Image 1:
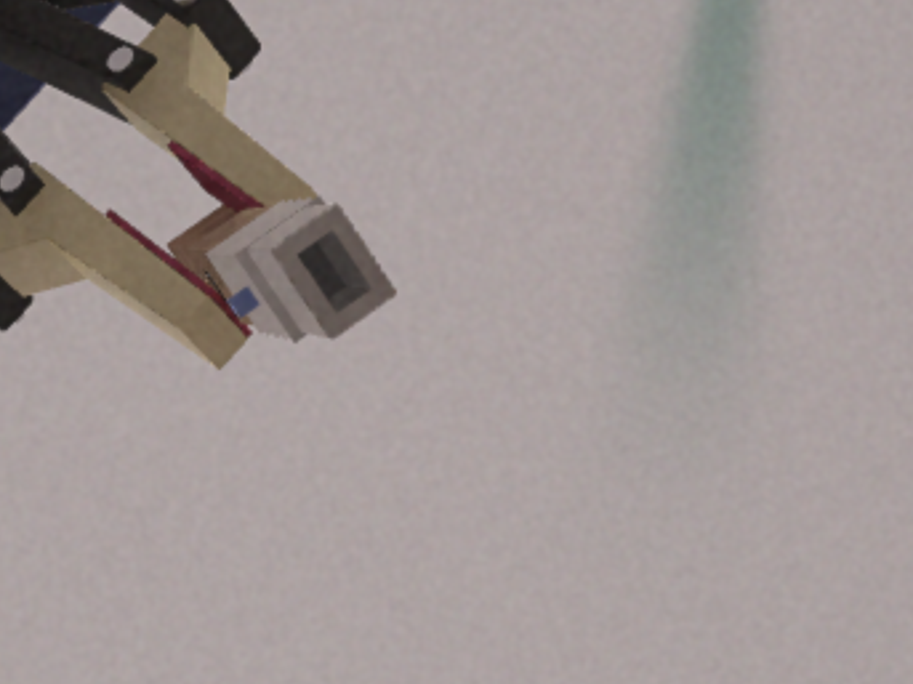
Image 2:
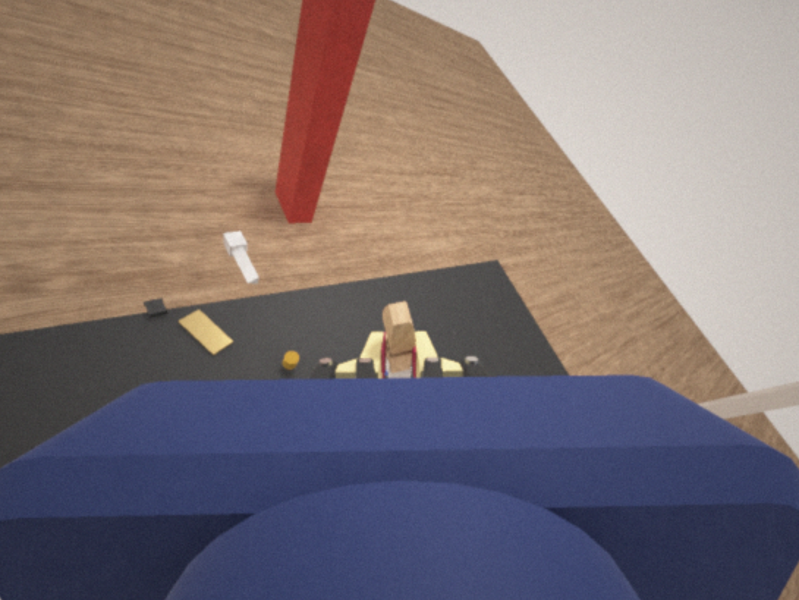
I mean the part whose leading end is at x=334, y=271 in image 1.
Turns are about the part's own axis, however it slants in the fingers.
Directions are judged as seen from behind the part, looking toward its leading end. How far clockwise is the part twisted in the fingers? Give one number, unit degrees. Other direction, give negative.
-12.8
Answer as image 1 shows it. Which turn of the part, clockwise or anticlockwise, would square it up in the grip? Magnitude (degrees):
Anticlockwise, 12.8 degrees
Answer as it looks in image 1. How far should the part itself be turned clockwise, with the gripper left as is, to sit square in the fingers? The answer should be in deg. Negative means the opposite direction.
-12.8
